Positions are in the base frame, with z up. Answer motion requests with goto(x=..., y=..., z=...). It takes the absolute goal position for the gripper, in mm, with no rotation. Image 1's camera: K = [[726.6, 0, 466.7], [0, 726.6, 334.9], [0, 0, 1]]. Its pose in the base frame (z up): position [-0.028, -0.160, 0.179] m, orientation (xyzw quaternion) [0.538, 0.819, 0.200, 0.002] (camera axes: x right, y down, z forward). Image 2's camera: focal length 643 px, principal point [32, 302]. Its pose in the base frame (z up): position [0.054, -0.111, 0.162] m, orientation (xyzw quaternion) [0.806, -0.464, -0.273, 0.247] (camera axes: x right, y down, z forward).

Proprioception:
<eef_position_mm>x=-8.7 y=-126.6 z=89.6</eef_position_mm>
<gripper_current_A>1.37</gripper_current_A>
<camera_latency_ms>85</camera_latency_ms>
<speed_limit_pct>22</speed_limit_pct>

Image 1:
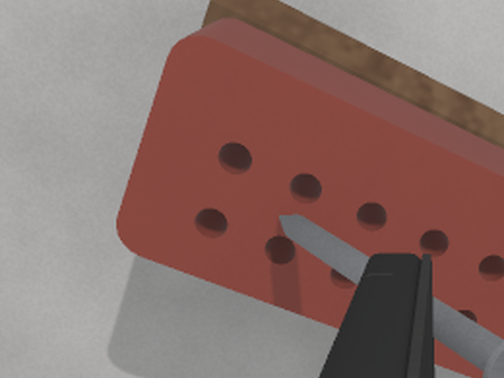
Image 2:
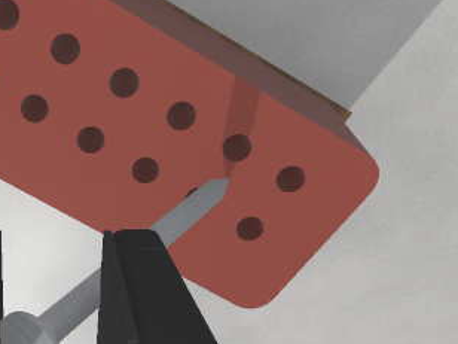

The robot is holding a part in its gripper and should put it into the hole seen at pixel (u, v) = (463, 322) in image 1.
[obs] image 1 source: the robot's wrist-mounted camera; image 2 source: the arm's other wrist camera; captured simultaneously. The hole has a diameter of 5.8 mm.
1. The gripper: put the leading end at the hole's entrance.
goto(x=-2.5, y=-84.5, z=88.3)
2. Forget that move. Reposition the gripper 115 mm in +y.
goto(x=-8.7, y=-11.6, z=89.6)
